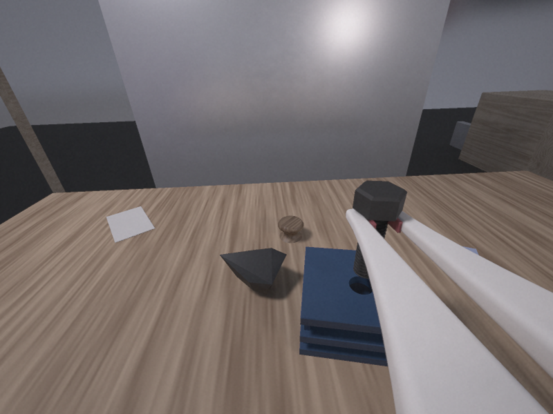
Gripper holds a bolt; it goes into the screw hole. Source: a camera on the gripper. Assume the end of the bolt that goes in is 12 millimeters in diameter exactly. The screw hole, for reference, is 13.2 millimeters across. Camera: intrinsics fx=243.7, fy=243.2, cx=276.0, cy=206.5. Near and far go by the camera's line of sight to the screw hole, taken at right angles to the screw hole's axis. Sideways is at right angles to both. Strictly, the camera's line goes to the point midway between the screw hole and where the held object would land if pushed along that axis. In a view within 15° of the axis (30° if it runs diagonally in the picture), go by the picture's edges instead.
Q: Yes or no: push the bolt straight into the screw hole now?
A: Yes. It's lined up and straight, so slide it straight in.
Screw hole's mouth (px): [361, 285]
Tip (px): [364, 270]
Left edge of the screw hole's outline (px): [349, 281]
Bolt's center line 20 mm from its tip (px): [370, 240]
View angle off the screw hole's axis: 44.4°
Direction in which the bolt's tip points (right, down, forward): [0.03, 0.86, 0.50]
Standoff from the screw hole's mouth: 11 mm
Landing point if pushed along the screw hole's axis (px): [361, 284]
